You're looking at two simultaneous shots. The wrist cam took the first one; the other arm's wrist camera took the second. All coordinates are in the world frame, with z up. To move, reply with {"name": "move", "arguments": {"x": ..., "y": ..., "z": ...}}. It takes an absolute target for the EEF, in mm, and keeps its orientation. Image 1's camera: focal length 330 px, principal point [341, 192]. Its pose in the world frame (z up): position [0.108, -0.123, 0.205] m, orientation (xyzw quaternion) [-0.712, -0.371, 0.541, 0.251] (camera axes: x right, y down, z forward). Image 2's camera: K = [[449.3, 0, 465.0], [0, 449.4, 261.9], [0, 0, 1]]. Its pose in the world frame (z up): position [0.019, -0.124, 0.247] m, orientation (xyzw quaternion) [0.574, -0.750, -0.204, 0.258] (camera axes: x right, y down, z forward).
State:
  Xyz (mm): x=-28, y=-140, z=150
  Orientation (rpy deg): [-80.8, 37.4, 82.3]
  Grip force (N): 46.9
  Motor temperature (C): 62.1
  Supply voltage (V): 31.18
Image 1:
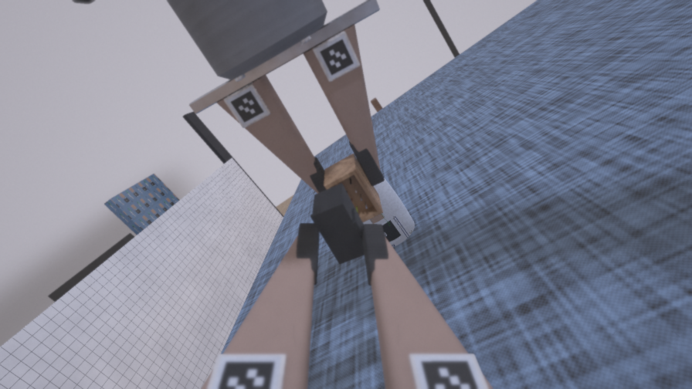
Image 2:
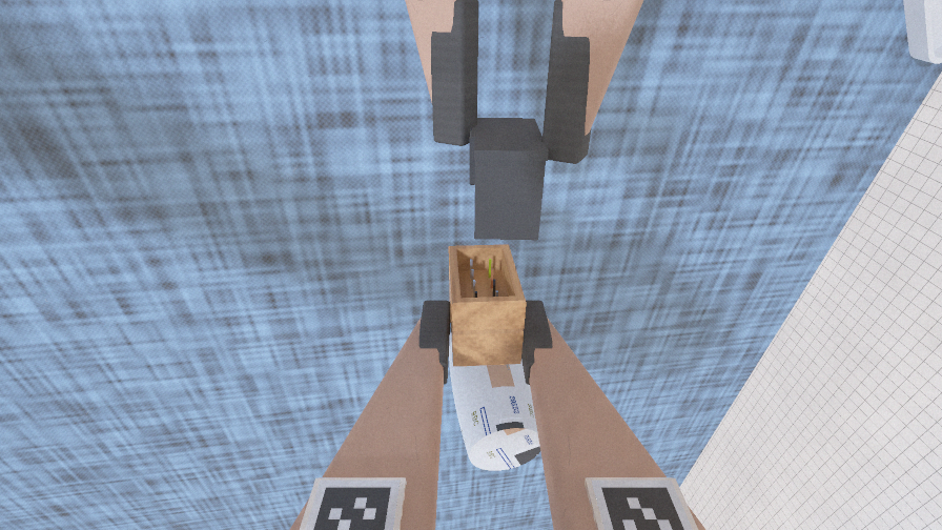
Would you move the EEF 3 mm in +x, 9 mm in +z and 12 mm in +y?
{"name": "move", "arguments": {"x": -25, "y": -128, "z": 159}}

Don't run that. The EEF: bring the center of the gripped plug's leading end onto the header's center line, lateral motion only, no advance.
{"name": "move", "arguments": {"x": -29, "y": -137, "z": 140}}
